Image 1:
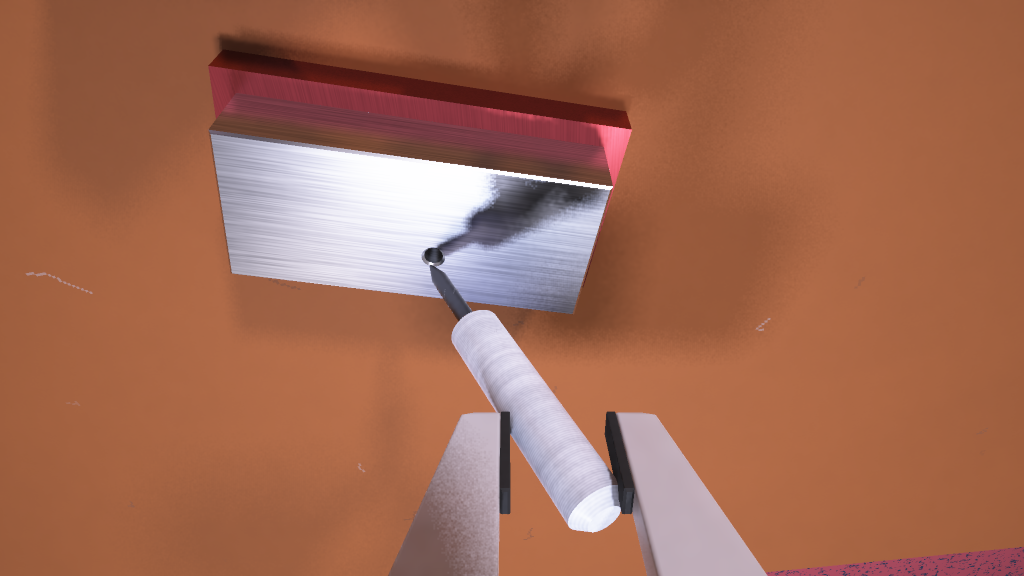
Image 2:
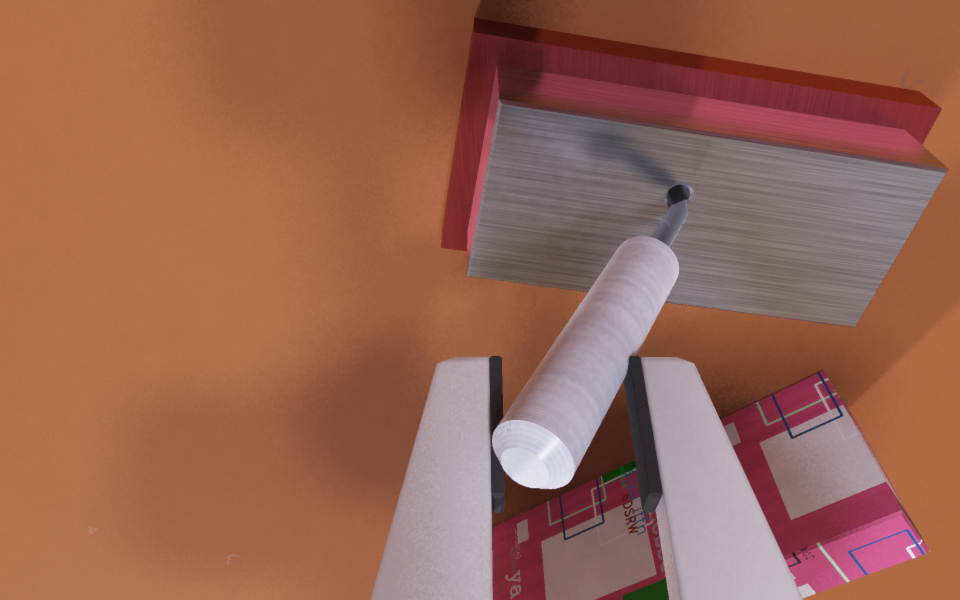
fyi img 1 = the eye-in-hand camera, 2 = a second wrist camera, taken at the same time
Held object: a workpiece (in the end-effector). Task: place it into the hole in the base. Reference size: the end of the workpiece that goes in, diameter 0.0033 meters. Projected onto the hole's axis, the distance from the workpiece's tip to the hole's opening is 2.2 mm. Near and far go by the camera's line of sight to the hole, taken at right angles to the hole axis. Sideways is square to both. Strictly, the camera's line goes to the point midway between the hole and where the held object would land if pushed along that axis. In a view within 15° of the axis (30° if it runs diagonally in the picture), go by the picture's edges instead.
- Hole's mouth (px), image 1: (433, 257)
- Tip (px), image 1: (430, 265)
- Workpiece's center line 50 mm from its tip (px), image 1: (551, 442)
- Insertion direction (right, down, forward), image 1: [0.00, -0.66, 0.75]
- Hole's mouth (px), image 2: (679, 196)
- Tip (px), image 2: (685, 200)
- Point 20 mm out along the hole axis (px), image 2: (708, 261)
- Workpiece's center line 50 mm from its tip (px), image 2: (575, 382)
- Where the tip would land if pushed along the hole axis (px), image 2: (682, 194)
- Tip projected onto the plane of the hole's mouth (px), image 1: (431, 258)
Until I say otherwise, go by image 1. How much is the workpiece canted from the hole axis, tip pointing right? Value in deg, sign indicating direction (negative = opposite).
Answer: -27
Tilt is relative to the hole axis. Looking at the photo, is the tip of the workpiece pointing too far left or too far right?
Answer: It's pointing too far left.
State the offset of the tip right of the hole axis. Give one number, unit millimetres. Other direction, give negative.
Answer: 0
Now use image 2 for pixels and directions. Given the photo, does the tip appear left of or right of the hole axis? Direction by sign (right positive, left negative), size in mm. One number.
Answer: +1
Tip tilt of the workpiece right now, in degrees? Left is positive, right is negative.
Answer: -23°
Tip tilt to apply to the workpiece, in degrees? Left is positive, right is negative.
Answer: +23°
